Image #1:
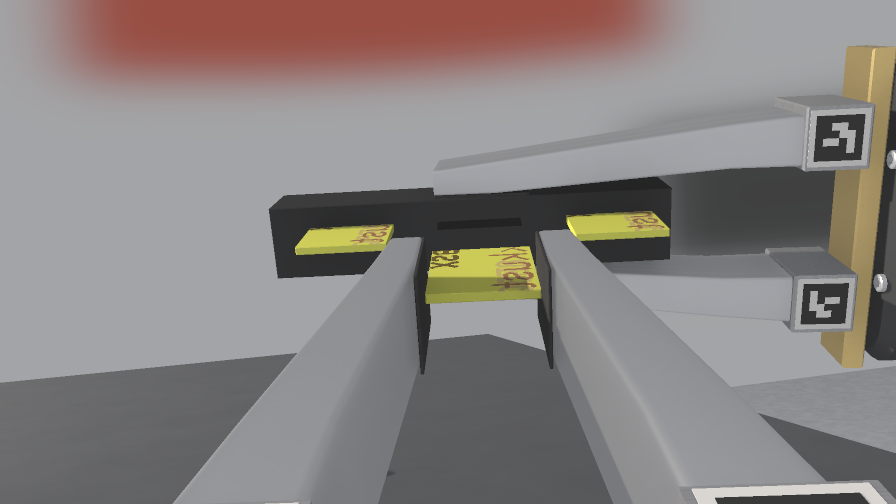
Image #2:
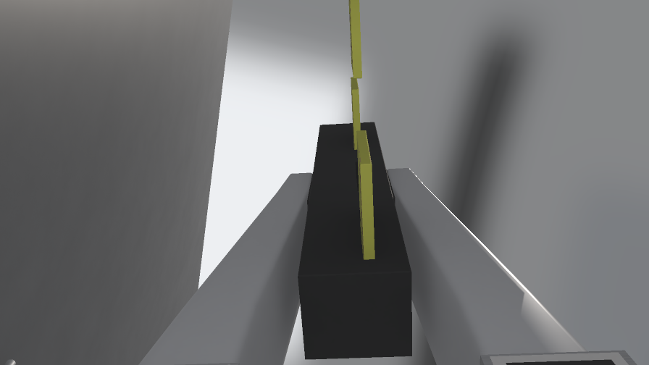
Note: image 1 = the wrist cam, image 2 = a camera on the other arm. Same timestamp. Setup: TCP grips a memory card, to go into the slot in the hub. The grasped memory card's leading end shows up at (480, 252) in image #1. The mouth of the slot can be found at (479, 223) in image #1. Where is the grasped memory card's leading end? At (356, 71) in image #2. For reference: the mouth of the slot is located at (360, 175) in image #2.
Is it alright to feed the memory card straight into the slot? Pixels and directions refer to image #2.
Yes. It's lined up and straight, so slide it straight in.
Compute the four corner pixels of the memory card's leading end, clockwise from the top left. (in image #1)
(432, 250), (529, 246), (529, 254), (433, 258)
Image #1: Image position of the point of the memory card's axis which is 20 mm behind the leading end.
(482, 278)
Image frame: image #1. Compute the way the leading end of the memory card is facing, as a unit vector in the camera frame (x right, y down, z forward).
[0.03, -0.29, 0.96]
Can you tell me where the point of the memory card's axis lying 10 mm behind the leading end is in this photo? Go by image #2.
(354, 31)
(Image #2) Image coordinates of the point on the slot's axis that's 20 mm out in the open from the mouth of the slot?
(357, 103)
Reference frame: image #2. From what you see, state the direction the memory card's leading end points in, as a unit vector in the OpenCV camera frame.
[0.06, 0.94, 0.34]
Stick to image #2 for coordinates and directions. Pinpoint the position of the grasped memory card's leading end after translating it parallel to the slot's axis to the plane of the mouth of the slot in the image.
(360, 175)
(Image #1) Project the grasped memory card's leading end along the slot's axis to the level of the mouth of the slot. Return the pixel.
(479, 223)
